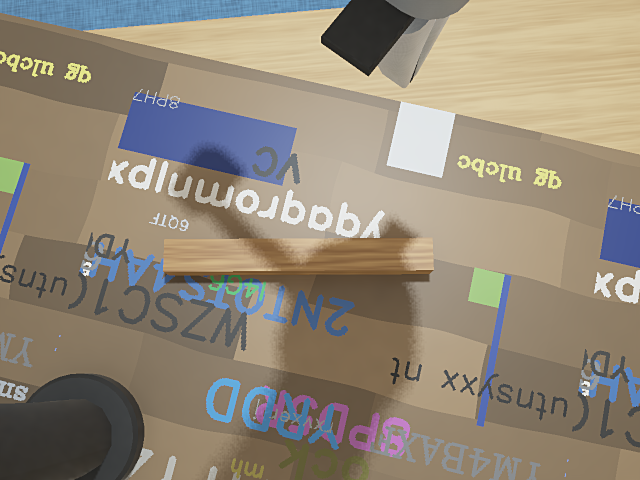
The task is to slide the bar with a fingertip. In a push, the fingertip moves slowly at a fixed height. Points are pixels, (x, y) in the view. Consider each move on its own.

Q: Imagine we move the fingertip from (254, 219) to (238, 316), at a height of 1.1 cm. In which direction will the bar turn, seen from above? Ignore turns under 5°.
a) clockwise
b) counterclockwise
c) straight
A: b

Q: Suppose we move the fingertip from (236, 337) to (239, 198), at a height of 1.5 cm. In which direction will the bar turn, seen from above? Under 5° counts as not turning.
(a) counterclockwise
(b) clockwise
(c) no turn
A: b

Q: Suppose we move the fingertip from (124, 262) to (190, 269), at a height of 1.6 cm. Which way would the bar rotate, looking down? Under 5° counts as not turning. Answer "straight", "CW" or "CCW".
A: straight

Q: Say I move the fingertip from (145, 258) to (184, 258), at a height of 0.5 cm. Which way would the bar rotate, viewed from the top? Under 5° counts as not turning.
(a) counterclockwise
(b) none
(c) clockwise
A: b

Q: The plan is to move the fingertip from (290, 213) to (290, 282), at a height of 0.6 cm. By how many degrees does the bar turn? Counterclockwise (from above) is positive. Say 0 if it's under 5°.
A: 23

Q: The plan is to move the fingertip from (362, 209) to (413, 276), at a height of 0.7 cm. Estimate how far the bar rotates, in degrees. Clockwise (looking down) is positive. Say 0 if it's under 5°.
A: 16
